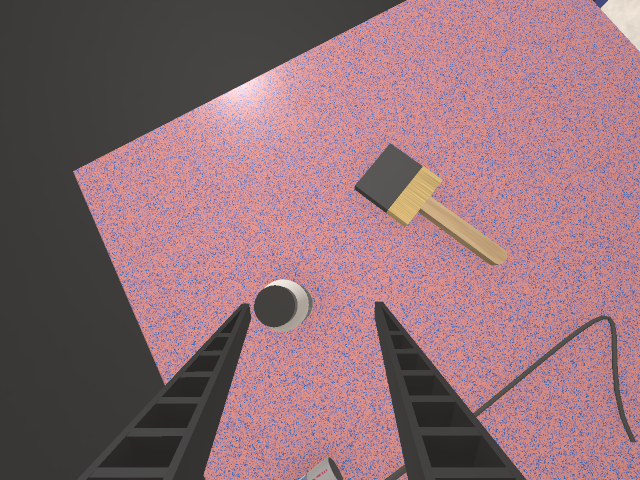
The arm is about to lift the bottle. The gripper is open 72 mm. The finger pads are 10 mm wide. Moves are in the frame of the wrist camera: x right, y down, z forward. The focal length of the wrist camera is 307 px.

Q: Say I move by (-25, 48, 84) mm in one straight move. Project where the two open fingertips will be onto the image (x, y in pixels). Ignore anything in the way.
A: (243, 344) and (327, 343)

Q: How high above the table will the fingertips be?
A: 61 mm

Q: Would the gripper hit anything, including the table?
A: No
